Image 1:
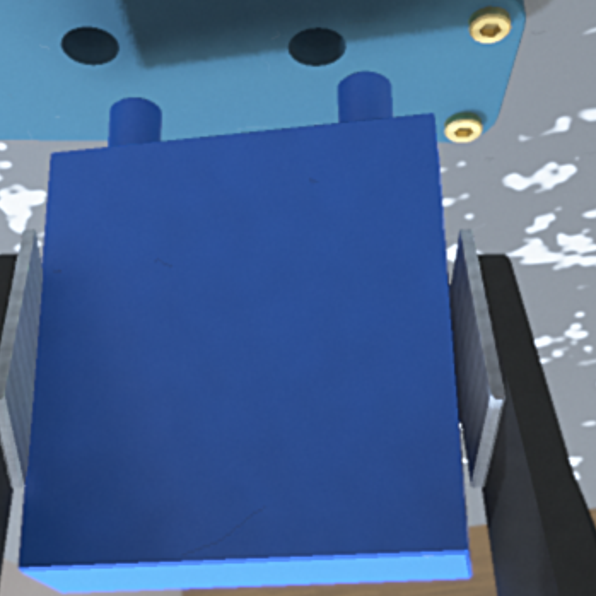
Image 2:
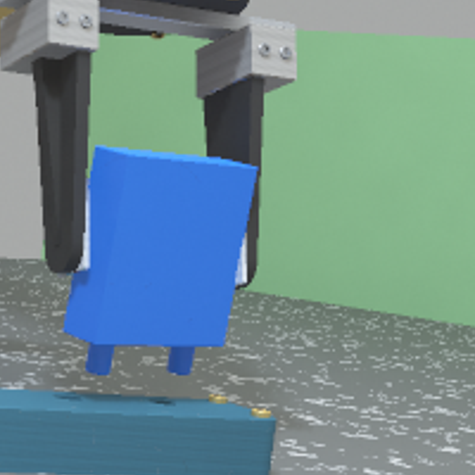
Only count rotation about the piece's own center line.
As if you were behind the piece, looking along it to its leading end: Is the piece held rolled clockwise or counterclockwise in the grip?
Counterclockwise
